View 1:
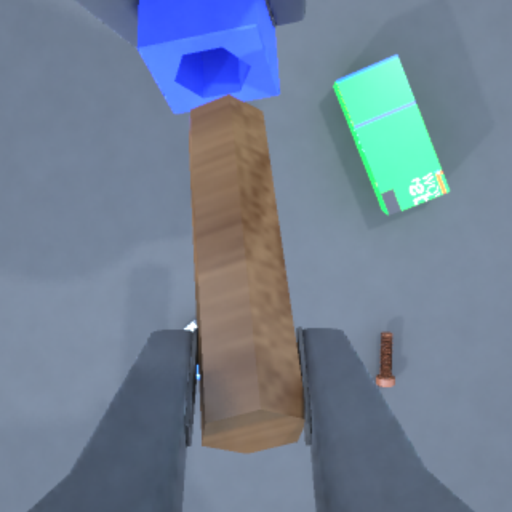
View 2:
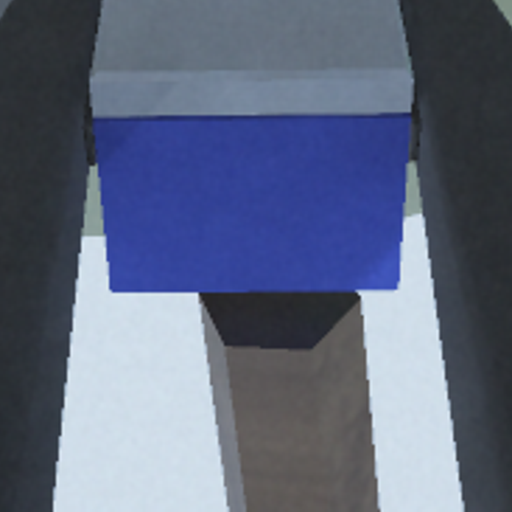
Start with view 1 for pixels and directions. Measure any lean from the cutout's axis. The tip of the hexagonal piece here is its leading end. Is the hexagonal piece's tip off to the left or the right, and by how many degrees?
The left, 2°
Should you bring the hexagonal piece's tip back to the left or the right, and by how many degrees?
The right, 2°
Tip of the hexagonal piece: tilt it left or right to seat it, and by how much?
Right by 2°
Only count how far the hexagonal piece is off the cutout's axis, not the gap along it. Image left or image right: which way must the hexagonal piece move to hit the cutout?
Image left
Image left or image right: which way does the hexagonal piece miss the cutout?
Image right
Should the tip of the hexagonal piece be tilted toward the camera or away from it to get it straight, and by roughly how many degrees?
Toward the camera, 11°
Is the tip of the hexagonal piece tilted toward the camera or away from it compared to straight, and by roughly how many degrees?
Away from the camera, 11°
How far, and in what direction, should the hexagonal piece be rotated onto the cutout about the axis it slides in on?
9 degrees clockwise
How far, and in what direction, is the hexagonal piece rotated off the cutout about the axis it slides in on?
9 degrees counterclockwise
